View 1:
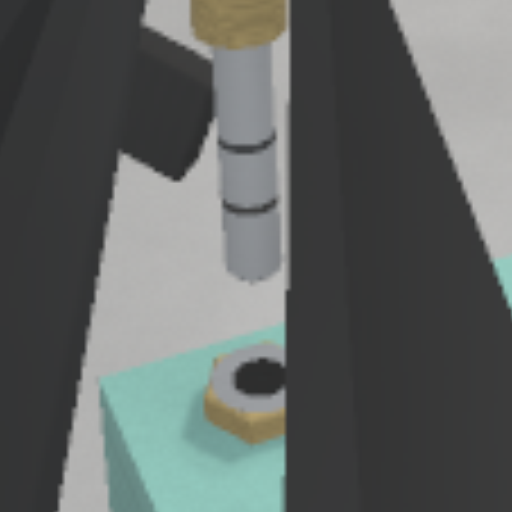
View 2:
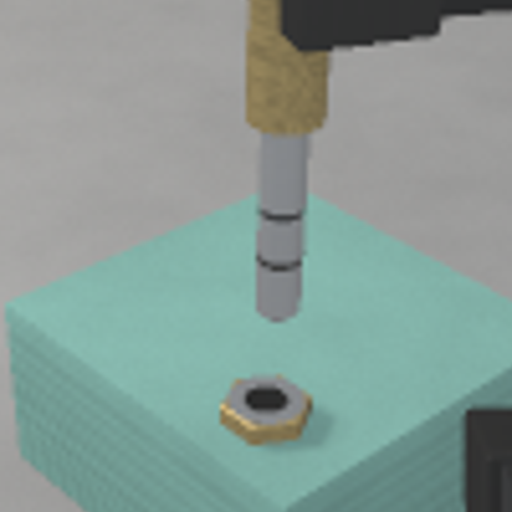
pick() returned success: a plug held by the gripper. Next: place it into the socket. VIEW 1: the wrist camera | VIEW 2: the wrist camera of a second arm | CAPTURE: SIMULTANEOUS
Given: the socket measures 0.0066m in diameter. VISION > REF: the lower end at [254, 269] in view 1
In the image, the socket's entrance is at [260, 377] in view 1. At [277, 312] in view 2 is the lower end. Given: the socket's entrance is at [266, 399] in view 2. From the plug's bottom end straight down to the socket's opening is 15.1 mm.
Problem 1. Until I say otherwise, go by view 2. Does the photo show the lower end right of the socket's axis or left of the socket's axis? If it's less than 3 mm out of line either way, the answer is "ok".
ok
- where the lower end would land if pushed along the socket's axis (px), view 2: [273, 397]
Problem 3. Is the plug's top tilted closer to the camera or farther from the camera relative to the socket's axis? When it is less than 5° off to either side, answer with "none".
none
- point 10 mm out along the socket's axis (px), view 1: [256, 302]
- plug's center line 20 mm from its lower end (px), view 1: [244, 109]
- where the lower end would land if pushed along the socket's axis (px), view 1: [261, 384]
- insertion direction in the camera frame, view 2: [-0.03, 0.81, 0.59]
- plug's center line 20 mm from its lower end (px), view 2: [282, 186]
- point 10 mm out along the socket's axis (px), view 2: [268, 344]
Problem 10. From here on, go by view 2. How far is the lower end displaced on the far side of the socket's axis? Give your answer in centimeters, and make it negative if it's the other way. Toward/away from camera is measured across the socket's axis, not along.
0.05
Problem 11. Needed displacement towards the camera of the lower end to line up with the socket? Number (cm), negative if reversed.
0.05
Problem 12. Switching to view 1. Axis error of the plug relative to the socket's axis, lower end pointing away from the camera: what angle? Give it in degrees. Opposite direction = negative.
0
